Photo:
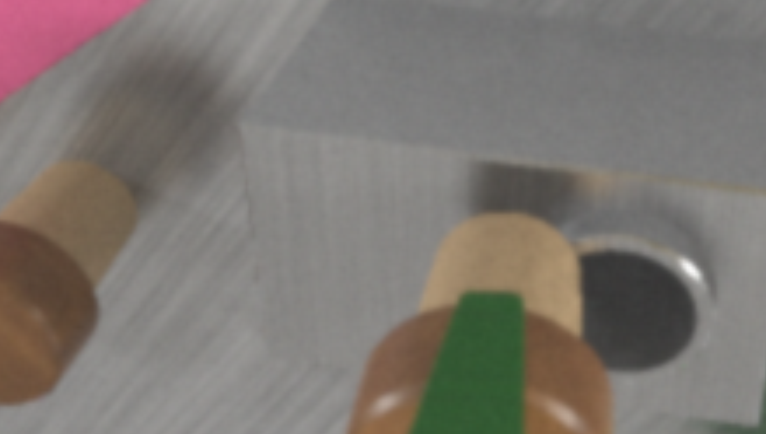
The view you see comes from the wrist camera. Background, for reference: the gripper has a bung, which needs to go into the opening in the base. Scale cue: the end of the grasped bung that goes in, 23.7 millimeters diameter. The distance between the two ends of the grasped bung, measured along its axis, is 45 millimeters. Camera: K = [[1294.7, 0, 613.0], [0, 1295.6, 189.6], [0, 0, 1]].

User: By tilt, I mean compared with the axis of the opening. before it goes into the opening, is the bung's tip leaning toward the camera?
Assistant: no
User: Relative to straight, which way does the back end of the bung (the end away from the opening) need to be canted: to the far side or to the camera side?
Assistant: Far side
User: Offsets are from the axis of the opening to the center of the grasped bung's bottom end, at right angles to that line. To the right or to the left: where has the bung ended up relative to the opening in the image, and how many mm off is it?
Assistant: To the left, 18 mm
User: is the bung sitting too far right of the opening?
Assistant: no
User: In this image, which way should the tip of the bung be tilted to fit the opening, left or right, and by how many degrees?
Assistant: Right, 6 degrees
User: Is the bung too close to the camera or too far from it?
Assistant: Too close
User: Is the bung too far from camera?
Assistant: No
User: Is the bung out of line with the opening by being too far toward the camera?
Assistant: Yes
